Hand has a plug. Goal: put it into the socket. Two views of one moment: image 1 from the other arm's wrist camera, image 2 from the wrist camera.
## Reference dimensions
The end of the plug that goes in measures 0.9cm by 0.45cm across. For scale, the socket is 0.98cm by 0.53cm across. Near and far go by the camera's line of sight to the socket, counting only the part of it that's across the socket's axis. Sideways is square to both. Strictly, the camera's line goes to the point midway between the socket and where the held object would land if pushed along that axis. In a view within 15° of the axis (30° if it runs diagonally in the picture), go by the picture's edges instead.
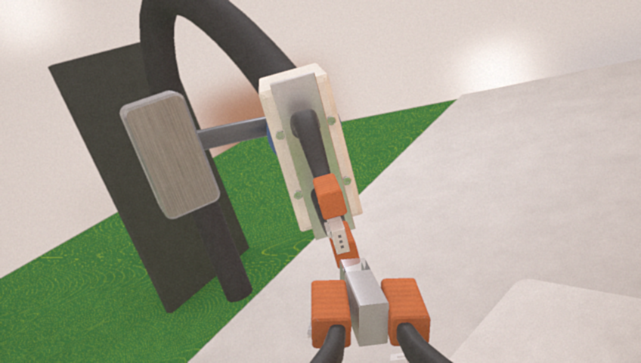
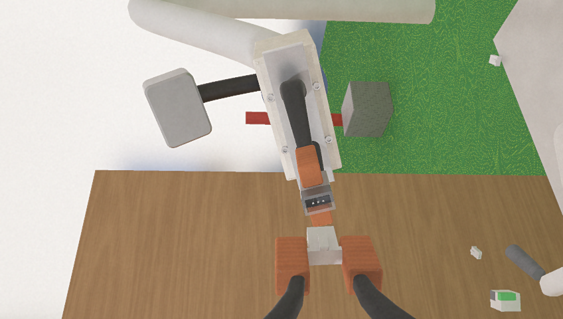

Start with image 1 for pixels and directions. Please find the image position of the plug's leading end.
(341, 241)
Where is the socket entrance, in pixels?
(352, 277)
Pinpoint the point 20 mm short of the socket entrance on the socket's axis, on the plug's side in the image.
(339, 246)
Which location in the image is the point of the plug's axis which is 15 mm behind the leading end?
(334, 223)
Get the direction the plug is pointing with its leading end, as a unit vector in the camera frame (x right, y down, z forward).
[0.11, 0.33, -0.94]
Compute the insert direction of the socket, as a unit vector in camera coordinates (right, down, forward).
[0.16, 0.32, -0.93]
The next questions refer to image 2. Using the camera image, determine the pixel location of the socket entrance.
(318, 203)
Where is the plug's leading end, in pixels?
(320, 232)
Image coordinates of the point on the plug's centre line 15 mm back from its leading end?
(324, 257)
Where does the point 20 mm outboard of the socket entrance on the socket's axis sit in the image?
(323, 227)
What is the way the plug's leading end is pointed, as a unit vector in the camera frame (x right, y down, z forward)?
[-0.01, -0.35, 0.94]
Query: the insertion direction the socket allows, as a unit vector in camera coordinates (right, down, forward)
[0.00, -0.30, 0.95]
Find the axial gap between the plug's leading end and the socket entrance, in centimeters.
2.12 cm
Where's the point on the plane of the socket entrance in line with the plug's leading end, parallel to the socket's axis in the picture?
(315, 206)
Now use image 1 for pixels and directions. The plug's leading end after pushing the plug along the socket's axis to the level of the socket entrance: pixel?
(355, 272)
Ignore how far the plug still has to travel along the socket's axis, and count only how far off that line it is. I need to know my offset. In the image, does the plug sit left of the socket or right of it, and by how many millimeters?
Right of it, 1.3 mm
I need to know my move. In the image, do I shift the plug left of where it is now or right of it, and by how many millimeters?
Left of it, 1.3 mm
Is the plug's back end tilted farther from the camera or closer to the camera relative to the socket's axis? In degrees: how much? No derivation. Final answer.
farther, 1.1 degrees
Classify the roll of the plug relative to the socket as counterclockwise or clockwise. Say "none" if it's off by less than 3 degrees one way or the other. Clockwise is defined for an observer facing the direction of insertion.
clockwise
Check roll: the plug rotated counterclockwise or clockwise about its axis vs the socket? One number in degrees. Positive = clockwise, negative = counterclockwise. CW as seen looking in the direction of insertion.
11.7
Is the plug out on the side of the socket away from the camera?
No
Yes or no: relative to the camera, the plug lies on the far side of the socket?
No
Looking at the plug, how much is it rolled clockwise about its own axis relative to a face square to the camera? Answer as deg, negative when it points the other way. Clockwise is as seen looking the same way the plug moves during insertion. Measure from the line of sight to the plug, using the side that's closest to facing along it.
-5.0
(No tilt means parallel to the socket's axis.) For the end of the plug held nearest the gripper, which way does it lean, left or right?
right
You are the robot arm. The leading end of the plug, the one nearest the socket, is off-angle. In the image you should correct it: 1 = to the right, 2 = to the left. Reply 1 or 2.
1
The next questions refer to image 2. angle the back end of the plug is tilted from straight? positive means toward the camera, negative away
-2.9°
